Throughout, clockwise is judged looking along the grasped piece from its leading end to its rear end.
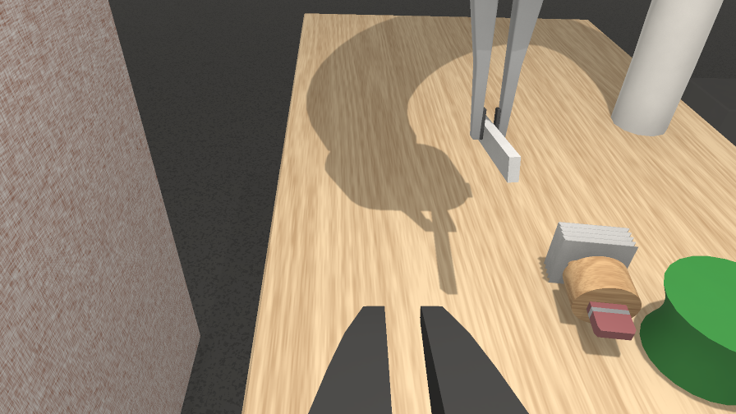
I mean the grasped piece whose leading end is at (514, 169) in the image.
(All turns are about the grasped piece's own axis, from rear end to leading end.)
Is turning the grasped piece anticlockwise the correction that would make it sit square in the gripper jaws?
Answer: No
